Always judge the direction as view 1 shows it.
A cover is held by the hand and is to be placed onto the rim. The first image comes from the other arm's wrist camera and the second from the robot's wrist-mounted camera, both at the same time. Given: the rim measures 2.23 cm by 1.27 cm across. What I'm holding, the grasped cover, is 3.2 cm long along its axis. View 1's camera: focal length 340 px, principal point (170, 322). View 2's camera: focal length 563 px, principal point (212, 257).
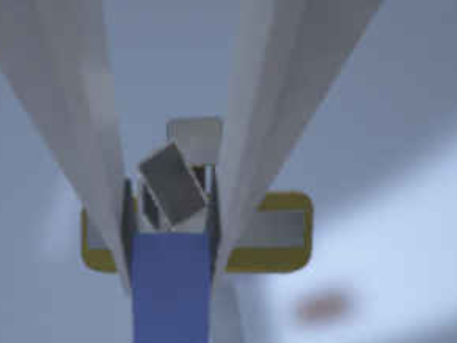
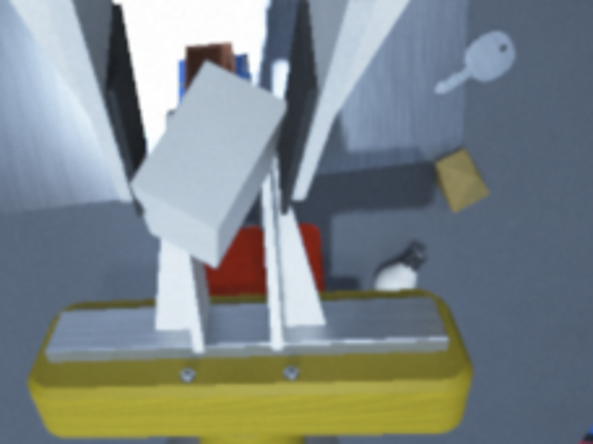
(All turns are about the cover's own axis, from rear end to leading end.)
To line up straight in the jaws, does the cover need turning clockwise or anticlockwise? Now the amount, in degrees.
29° clockwise

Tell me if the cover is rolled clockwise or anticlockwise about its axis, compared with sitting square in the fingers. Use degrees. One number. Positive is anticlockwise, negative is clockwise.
+29
